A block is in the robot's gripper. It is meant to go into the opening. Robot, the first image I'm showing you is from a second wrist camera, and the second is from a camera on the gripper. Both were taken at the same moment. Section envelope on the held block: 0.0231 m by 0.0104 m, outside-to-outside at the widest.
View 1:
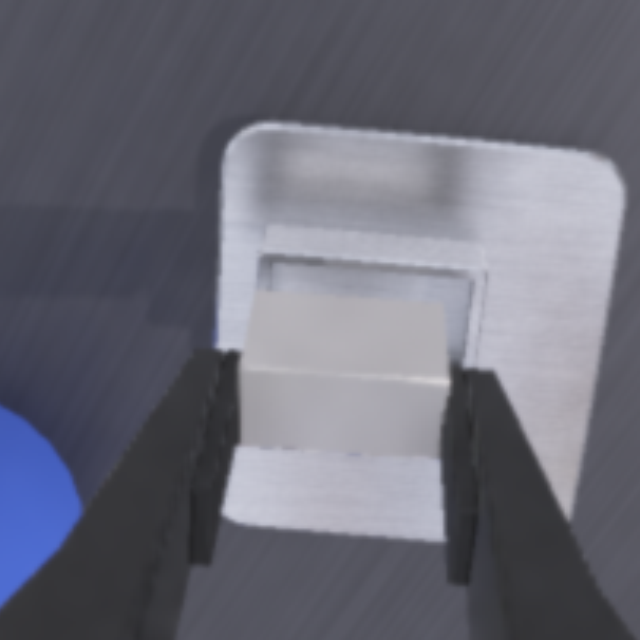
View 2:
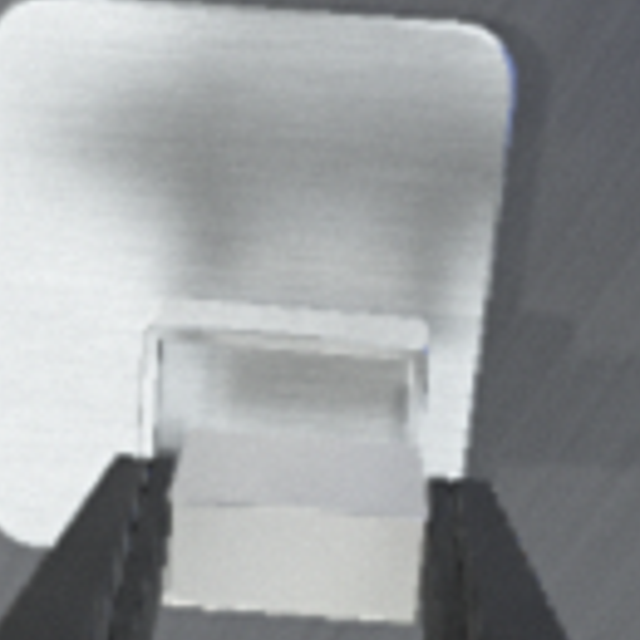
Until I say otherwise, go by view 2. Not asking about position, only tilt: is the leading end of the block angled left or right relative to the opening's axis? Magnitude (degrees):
0°
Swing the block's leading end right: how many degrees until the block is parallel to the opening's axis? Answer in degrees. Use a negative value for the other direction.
0
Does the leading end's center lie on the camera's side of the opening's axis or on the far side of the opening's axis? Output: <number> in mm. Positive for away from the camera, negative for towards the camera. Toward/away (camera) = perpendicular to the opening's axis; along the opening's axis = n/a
3.1
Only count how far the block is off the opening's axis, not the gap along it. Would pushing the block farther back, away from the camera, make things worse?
Yes
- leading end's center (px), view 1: [346, 333]
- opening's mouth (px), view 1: [367, 320]
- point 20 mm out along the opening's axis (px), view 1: [365, 387]
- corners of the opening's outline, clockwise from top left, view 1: [270, 262], [474, 280], [462, 377], [264, 360]
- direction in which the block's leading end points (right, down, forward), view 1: [0.07, -0.49, 0.87]
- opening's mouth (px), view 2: [280, 413]
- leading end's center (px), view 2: [301, 484]
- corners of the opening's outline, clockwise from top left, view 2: [158, 339], [414, 361], [400, 486], [151, 464]
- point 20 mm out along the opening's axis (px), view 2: [272, 486]
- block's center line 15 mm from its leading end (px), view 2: [296, 540]
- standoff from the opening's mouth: 11.5 mm
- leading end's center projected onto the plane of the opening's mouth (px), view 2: [304, 443]
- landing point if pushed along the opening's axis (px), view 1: [348, 297]
